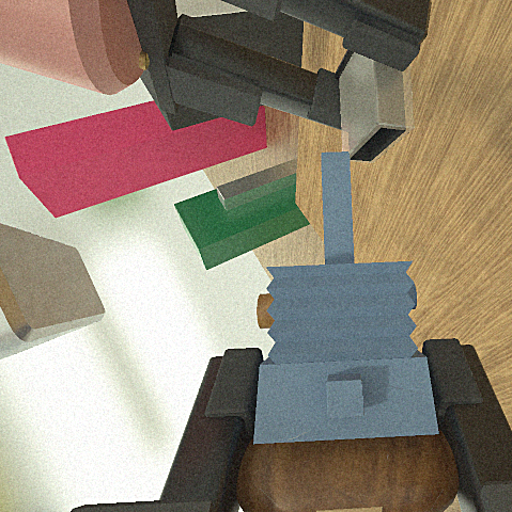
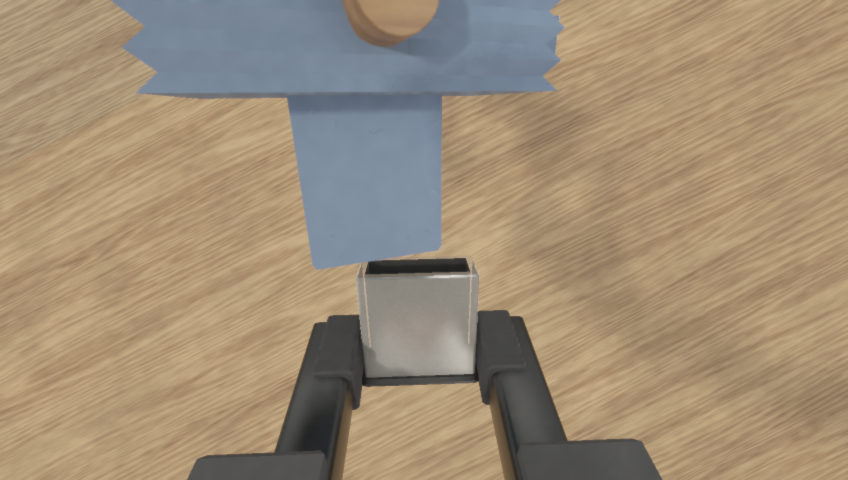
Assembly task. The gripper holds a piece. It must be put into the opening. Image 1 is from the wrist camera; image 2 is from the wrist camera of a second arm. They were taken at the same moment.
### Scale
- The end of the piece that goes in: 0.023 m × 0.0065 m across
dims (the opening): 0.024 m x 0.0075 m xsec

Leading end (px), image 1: (335,167)
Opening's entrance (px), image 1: (375,146)
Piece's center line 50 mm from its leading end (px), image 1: (343,364)
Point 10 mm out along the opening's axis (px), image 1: (376,179)
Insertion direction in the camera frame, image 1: [-0.04, -0.99, 0.09]
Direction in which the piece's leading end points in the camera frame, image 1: [-0.04, -0.99, 0.09]
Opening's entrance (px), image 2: (417,265)
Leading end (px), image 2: (377,253)
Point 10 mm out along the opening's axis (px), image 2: (416,226)
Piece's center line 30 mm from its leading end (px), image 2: (363,73)
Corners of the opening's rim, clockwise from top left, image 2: (368,260), (465,257), (470,271), (364,274)
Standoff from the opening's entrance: 10.1 mm
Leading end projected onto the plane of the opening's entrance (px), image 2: (380,300)
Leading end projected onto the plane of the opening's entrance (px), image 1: (334,130)
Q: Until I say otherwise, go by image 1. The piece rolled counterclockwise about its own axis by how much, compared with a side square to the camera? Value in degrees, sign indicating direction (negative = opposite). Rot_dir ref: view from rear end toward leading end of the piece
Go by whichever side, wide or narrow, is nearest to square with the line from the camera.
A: 0.0
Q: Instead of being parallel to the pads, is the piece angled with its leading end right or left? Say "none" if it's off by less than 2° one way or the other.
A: none
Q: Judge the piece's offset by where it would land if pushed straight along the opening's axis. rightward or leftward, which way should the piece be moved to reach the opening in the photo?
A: rightward
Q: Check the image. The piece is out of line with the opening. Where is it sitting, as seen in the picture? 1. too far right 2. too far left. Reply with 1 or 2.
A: 2
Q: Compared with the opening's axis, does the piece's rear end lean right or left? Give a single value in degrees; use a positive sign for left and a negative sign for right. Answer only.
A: 0.0
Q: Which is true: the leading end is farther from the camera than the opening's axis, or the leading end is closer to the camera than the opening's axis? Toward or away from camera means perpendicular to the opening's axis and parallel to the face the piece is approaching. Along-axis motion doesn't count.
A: Closer
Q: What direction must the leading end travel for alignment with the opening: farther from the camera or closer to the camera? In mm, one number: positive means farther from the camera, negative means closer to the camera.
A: 12.4
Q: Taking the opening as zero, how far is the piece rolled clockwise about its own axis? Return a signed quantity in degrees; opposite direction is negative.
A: -18.4
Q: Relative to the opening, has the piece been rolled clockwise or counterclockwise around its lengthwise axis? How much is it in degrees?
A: Counterclockwise, 18.4°
